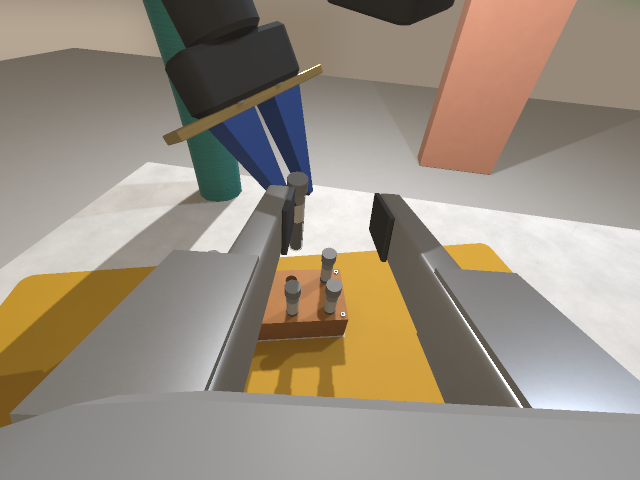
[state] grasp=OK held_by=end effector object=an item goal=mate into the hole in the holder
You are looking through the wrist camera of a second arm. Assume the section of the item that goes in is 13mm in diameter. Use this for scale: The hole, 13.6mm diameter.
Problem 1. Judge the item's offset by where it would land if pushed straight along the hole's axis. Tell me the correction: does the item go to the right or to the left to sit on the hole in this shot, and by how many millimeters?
To the left, 4.1 millimeters
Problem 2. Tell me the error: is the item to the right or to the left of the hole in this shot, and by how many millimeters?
To the right, 4.1 millimeters
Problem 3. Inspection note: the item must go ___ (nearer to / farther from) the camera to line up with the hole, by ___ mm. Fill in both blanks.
Farther from, 7.7 mm
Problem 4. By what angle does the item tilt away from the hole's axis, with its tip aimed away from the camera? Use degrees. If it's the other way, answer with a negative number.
5
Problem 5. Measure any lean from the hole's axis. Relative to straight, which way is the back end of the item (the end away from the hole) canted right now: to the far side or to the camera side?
Camera side
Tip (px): [295, 246]
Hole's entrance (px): [291, 280]
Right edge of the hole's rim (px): [297, 280]
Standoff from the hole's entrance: 69.7 mm
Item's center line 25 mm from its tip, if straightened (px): [296, 228]
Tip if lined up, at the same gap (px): [291, 240]
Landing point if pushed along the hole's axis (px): [294, 285]
